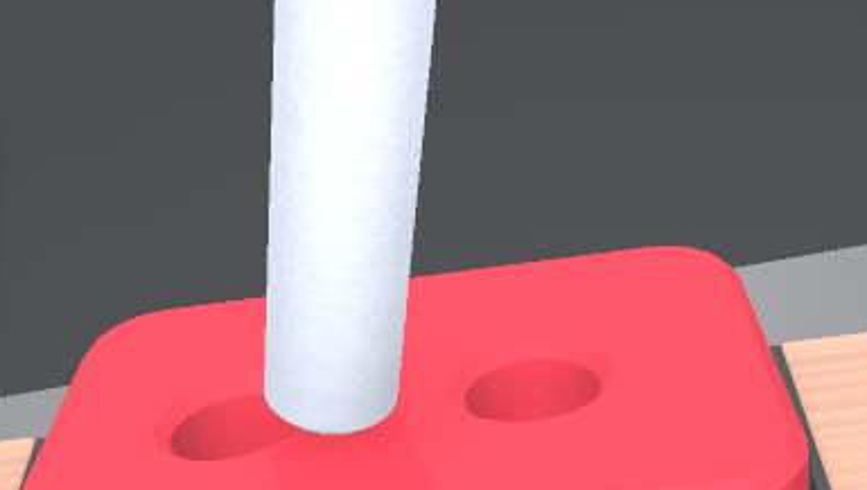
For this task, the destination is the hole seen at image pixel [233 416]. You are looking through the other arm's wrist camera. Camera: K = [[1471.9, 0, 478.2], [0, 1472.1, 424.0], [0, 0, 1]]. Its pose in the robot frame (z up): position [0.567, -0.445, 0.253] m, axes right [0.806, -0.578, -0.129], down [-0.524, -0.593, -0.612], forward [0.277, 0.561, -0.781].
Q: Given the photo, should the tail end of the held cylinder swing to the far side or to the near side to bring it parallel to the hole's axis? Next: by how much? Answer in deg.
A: Far side, 11°
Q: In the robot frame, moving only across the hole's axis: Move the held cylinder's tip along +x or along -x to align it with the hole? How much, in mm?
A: -x, 5.7 mm
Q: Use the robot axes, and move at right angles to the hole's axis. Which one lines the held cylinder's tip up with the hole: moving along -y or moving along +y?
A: +y
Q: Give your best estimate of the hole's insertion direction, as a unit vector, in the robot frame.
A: [-0.20, -0.30, -0.93]
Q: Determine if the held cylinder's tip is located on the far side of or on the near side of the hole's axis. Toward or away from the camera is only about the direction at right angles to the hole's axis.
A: Near side
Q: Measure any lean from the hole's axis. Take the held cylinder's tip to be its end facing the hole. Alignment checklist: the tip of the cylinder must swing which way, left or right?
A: right
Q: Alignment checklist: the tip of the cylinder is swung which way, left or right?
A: left
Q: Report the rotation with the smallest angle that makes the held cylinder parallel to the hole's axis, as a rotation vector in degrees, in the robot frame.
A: [-14, -7, 5]
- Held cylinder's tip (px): (330, 402)
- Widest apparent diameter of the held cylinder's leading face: 103 px
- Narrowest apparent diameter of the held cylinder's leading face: 62 px
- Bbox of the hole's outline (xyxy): [166, 383, 300, 452]
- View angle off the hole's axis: 62°
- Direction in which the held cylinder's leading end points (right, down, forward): [-0.11, 0.78, 0.61]
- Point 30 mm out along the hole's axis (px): (136, 30)
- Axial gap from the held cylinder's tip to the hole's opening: 1.2 mm
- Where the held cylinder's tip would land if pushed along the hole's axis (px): (333, 416)
